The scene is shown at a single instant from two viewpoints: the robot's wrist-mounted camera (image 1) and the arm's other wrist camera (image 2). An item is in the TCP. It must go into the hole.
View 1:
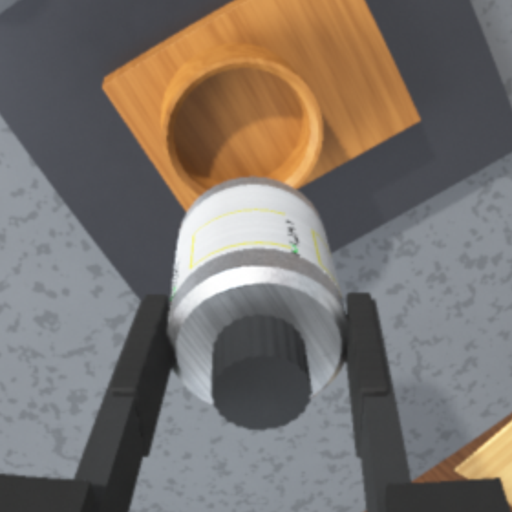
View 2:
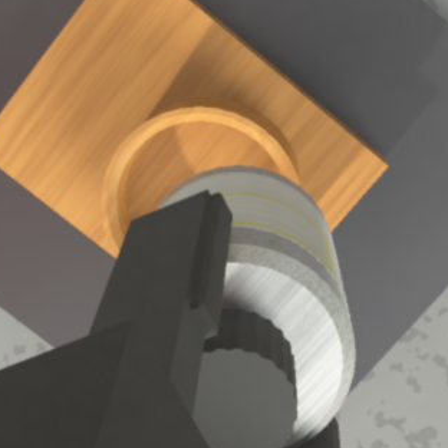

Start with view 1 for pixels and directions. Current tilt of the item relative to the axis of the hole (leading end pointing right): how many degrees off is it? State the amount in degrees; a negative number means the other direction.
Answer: +5.9
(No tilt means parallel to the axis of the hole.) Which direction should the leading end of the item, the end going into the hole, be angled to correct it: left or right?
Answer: left
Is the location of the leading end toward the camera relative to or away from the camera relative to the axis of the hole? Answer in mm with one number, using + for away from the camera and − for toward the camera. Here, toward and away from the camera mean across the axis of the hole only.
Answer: +10.1
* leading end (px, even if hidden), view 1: (251, 240)
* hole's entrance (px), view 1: (243, 137)
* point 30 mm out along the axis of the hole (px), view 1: (258, 176)
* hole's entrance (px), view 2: (201, 208)
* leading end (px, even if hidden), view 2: (239, 252)
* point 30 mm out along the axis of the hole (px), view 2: (184, 241)
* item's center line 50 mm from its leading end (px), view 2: (231, 386)
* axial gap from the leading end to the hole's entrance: 42.1 mm
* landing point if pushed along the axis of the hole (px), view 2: (251, 203)
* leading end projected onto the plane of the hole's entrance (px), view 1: (233, 174)
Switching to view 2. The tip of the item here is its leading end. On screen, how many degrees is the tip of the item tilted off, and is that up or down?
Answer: 5.4°, up
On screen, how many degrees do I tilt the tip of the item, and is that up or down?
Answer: 5.4°, down
